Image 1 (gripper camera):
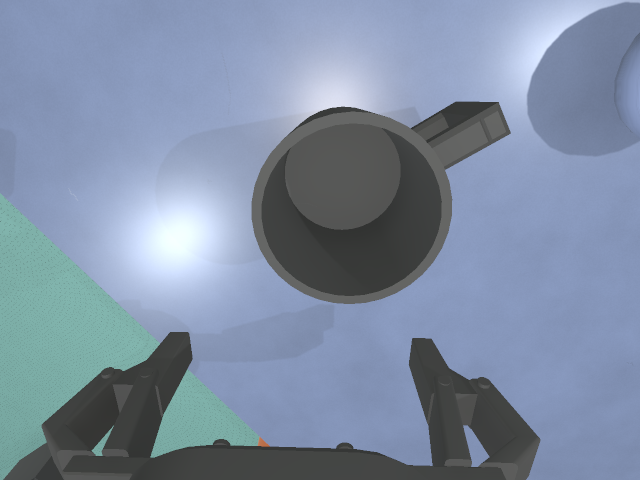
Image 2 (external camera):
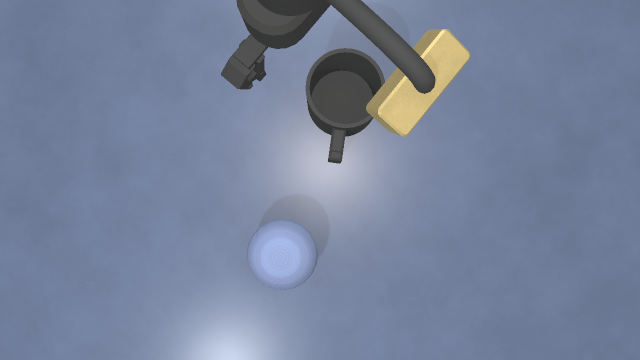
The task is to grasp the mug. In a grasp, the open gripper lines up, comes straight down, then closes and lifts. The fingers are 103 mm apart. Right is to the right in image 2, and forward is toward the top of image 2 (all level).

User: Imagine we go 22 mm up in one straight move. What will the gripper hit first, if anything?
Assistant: Nothing
